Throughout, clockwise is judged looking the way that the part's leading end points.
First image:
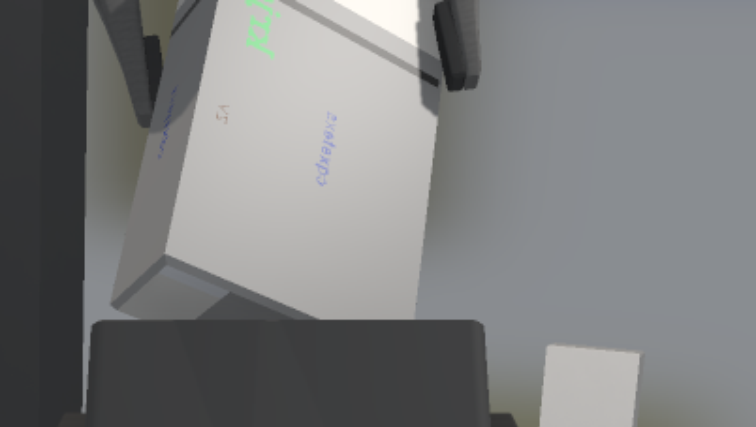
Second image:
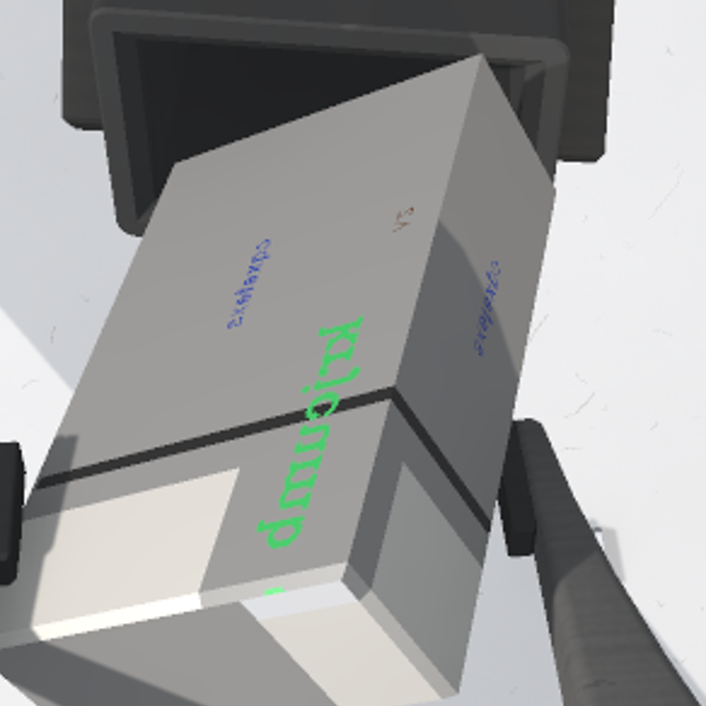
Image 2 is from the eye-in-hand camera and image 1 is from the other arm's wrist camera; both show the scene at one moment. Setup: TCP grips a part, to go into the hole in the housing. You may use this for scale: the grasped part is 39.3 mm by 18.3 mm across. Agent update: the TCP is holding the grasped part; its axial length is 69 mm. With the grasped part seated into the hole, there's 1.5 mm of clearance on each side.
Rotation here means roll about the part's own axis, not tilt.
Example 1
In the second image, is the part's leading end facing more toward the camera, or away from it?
Away

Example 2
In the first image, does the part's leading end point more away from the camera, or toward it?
Toward

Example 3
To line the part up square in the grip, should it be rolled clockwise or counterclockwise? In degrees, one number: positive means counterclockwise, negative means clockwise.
-31.2
